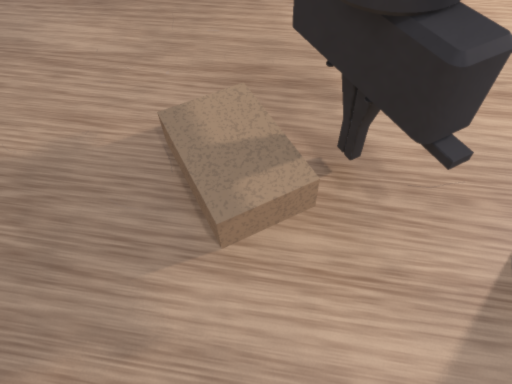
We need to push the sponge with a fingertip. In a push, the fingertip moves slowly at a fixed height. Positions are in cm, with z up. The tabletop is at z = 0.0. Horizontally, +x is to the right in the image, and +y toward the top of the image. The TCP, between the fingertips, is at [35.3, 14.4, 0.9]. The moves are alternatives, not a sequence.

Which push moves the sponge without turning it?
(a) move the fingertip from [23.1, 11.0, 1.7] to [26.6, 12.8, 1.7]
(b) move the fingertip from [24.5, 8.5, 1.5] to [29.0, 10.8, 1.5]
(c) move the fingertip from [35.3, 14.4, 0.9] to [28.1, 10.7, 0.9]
(a)

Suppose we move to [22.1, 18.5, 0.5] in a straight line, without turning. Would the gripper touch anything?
Yes.

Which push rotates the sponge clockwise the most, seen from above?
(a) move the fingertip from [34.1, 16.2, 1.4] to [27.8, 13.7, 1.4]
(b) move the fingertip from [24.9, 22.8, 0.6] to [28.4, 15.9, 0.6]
(b)

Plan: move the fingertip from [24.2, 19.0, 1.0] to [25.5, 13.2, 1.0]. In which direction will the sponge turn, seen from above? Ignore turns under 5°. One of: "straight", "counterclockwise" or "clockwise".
counterclockwise

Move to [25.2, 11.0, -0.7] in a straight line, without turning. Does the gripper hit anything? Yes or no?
Yes

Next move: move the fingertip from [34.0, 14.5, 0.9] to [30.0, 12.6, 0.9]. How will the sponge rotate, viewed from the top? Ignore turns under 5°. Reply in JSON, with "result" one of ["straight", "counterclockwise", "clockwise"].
{"result": "clockwise"}

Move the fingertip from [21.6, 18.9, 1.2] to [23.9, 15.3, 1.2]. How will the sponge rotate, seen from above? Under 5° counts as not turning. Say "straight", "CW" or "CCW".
CCW

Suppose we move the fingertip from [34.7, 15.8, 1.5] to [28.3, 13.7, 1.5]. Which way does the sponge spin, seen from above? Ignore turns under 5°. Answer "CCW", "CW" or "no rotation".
no rotation

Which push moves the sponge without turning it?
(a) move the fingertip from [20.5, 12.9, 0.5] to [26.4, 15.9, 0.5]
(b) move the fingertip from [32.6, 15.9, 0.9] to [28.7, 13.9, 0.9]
(b)
